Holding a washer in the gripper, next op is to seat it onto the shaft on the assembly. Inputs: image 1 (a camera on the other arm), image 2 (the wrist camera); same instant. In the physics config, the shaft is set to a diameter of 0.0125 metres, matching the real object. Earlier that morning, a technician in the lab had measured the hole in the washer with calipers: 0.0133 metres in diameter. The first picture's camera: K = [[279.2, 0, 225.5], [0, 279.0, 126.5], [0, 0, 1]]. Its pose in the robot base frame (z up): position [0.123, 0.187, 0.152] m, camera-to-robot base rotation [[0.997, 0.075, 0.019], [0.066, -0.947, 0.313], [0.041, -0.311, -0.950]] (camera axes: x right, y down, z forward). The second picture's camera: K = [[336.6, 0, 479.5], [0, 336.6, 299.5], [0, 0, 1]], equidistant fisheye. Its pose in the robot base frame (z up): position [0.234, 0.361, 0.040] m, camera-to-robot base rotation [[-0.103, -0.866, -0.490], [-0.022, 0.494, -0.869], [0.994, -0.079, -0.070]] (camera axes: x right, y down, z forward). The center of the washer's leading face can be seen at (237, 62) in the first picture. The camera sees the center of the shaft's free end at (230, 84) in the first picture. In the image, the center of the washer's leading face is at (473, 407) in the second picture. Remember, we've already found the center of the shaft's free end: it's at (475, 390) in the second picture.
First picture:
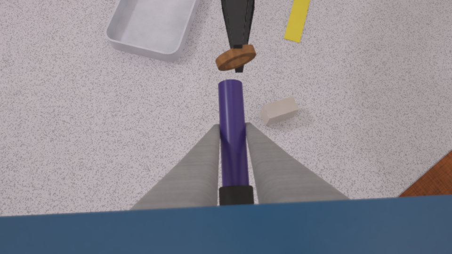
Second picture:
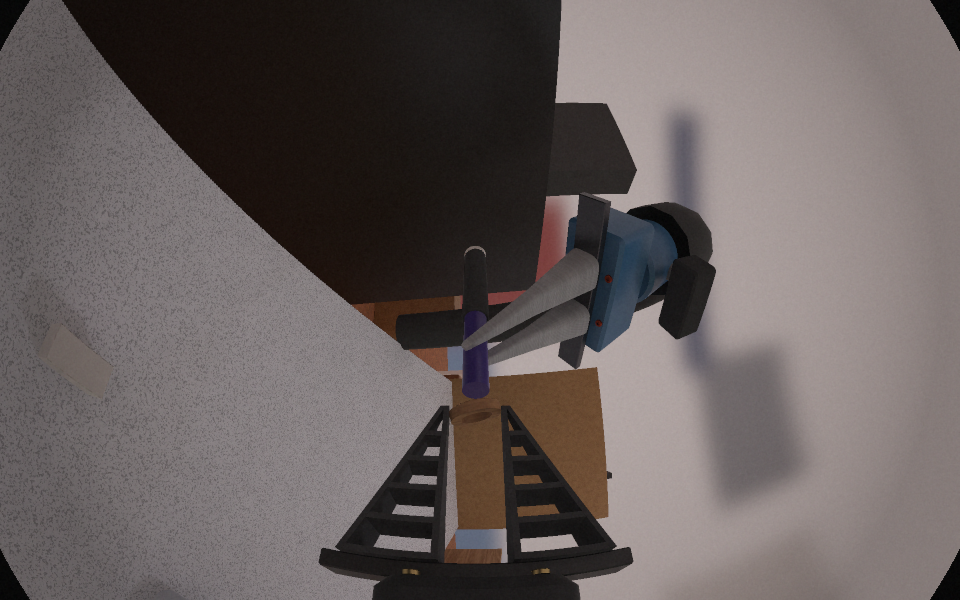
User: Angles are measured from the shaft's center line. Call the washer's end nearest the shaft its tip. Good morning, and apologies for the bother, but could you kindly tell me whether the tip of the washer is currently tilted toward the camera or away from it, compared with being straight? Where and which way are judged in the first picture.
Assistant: Away
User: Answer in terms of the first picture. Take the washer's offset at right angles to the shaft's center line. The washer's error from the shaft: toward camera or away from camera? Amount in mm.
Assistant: Away from camera, 0.7 mm.
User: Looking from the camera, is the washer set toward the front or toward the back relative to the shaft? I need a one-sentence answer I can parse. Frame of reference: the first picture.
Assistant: It is set toward the back.
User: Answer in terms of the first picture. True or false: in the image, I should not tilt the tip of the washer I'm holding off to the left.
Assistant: False
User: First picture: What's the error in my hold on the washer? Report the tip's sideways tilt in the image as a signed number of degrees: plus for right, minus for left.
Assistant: 17°
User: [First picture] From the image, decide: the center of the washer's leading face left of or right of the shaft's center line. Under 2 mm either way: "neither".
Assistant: Right
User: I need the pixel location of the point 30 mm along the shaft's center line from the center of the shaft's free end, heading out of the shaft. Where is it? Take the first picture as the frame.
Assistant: (227, 34)
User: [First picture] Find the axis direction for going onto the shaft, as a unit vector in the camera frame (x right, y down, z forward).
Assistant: [0.05, 0.96, -0.29]
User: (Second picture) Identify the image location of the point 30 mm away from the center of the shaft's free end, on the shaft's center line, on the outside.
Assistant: (476, 448)
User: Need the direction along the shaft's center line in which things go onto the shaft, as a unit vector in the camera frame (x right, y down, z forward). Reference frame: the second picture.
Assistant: [-0.01, -0.59, 0.81]
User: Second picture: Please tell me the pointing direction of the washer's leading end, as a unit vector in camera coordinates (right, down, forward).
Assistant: [-0.23, -0.78, 0.58]
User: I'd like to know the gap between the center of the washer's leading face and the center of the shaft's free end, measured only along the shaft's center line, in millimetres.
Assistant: 12.9 mm
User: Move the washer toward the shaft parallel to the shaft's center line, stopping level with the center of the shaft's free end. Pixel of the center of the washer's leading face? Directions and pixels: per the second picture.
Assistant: (473, 384)
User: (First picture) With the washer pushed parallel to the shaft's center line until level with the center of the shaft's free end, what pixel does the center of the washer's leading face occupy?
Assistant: (238, 84)
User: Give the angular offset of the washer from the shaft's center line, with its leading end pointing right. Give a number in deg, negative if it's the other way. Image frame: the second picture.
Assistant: -13
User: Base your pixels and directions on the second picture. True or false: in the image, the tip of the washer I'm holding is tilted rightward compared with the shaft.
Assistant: False
